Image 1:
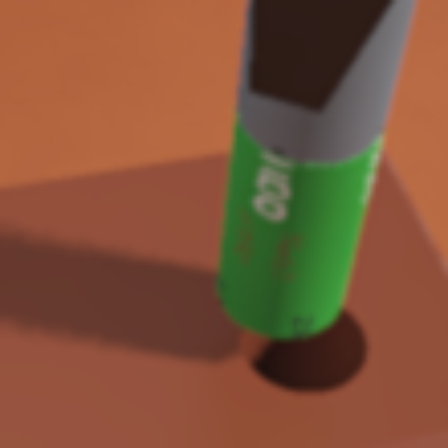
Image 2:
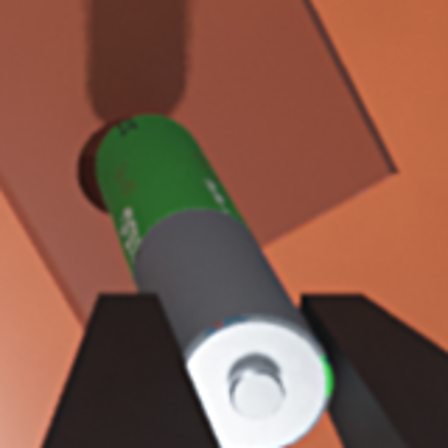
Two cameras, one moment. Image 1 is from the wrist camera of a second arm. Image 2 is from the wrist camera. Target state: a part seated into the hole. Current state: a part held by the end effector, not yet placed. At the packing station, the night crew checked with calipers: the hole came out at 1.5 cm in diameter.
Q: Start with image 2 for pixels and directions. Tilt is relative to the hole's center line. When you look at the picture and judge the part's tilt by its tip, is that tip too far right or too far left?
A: The tip is too far right.
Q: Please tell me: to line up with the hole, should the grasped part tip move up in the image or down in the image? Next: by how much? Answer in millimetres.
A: Down, 4 mm
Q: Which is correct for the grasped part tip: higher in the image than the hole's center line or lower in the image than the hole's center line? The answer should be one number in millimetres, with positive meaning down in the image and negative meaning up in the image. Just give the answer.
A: -4
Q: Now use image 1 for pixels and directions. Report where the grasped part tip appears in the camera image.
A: [279, 288]
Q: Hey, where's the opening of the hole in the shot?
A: [303, 342]
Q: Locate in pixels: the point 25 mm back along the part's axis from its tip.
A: [307, 132]
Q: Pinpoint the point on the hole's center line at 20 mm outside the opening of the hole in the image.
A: [328, 220]
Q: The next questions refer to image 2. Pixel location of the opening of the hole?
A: [128, 168]
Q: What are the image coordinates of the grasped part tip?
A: [148, 163]
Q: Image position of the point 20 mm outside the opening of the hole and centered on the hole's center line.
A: [171, 233]
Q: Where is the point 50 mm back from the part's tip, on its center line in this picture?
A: [253, 388]
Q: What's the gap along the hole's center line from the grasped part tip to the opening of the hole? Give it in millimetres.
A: 8 mm
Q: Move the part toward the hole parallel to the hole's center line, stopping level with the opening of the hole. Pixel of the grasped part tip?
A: [133, 142]
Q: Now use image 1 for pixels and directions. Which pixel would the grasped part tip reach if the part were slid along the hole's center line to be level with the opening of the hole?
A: [272, 331]
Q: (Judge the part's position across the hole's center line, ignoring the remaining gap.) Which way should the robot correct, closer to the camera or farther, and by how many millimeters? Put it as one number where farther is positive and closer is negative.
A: -1 mm
